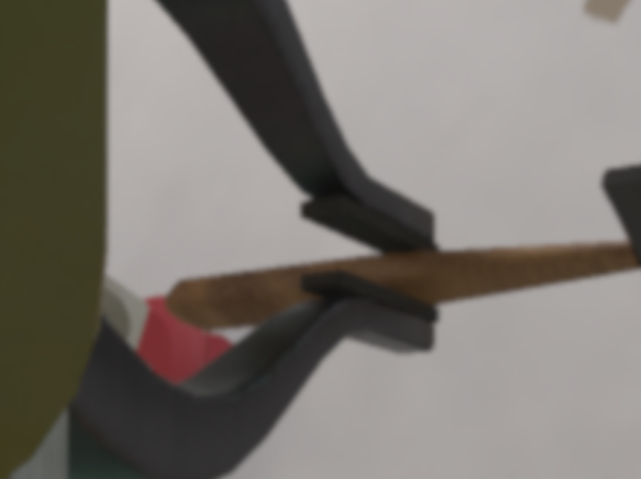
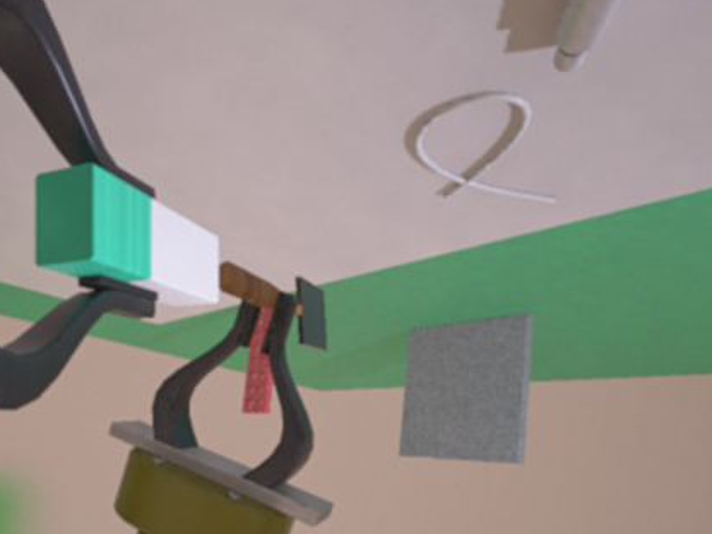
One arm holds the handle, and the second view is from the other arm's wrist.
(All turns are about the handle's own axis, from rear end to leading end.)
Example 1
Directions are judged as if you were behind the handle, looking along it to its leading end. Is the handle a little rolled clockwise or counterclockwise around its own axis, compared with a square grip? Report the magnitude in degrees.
Clockwise, 22.5°
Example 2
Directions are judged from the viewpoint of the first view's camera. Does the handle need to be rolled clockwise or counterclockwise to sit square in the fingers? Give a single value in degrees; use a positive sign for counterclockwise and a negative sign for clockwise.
22.5
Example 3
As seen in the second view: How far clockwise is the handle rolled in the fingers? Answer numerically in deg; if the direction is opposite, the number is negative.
-22.5
